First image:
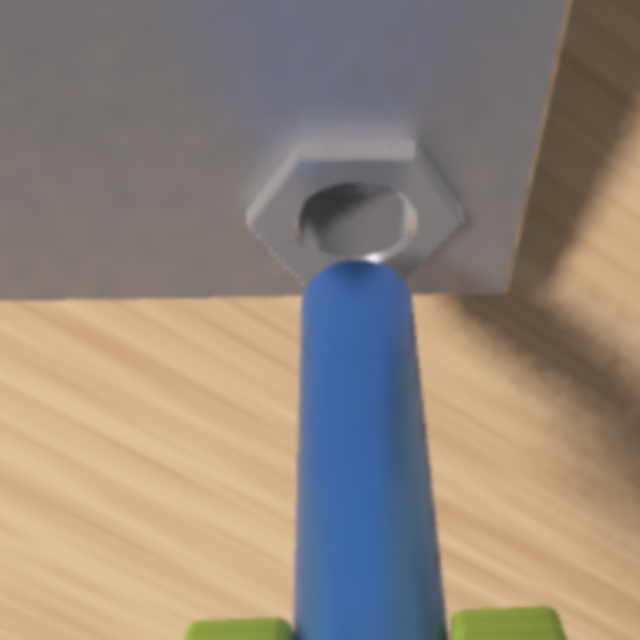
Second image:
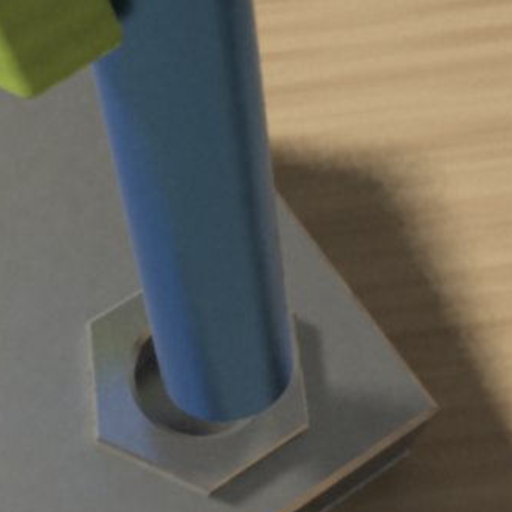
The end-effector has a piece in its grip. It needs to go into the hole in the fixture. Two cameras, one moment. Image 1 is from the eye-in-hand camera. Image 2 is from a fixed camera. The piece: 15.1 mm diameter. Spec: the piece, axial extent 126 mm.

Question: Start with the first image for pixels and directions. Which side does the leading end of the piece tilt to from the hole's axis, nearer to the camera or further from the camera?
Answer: further
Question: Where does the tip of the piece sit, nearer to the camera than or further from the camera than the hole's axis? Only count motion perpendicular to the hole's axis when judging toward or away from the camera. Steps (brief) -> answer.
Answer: The first image: leading end at (356,308), hole at (354,226)
The second image: leading end at (227,366), hole at (199,373)
Let g be the gap along the axis, d the offset away from the first image's camera, and s the offset to the right in the first image
s ≈ -0.1 mm
In the first image it looks 10.8 mm out along the axis: 0.76 g + 0.65 d = 10.8
In the second image it looks 2.8 mm across the axis (right is positive): 0.83 d + 0.55 s = 2.8
Solving: g = 11.3 mm, d = 3.4 mm
=> further
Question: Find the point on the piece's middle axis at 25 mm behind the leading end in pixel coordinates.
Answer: (361,424)
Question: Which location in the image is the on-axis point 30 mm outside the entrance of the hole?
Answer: (361,414)
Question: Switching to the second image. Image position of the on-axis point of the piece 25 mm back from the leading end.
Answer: (204,228)
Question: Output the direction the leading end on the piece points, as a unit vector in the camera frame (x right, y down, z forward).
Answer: [-0.03, 0.57, 0.82]
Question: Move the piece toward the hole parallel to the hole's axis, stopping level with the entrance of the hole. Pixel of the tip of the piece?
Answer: (215,395)
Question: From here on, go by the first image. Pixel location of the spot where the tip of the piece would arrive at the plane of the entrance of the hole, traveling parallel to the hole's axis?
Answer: (354,242)
